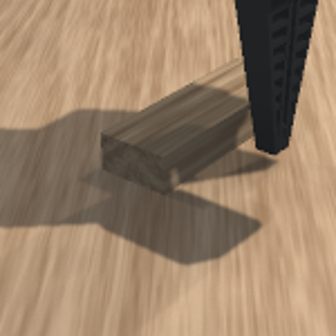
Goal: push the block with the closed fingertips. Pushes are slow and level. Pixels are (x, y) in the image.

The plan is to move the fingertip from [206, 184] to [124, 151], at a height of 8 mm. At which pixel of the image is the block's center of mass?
[203, 120]

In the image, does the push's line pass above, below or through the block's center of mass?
Below it

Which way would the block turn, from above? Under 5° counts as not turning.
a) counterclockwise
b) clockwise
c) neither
b
